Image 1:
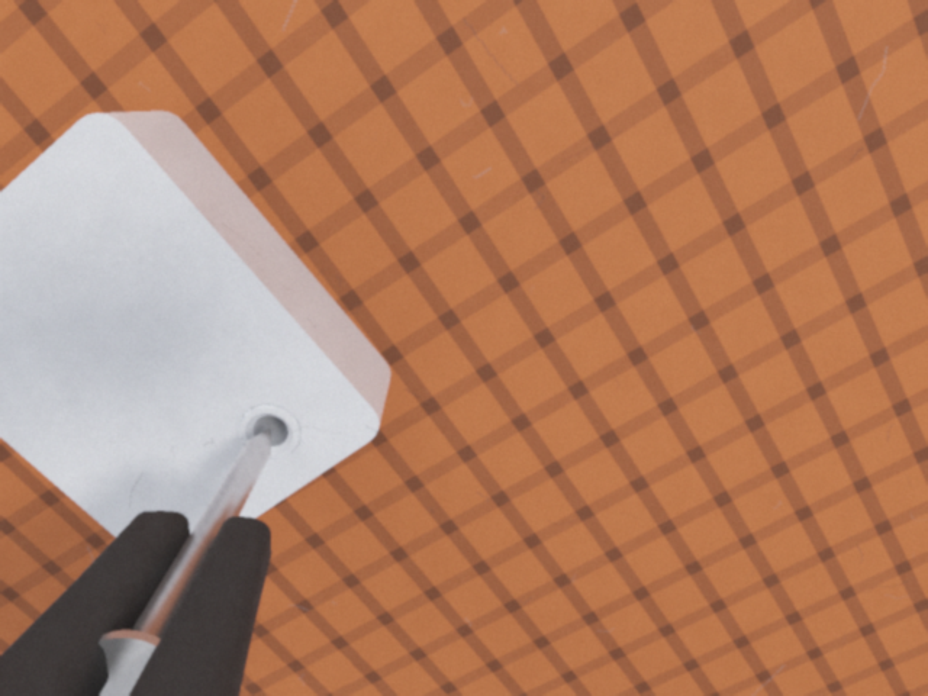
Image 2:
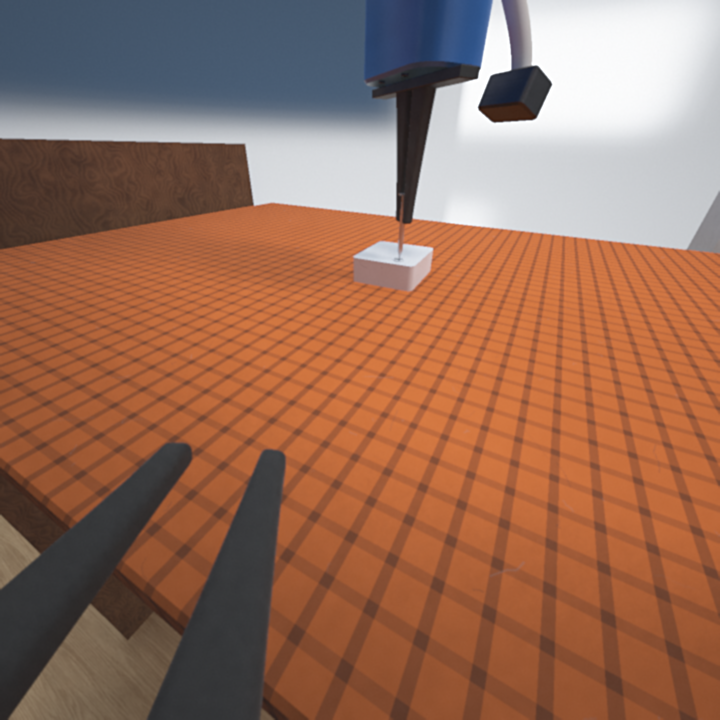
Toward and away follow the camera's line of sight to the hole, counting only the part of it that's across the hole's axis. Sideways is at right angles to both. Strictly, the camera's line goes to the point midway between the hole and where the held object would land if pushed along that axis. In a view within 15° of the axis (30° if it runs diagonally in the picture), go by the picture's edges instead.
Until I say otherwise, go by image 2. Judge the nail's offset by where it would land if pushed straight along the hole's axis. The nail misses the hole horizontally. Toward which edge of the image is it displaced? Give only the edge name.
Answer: right
